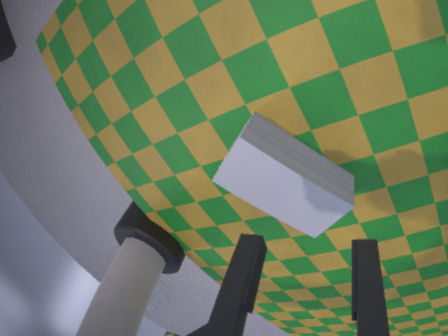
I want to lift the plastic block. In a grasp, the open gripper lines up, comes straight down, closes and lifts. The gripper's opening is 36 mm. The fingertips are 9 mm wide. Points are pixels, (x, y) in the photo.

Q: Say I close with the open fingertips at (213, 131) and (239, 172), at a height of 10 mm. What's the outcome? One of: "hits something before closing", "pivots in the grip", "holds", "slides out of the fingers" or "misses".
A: hits something before closing
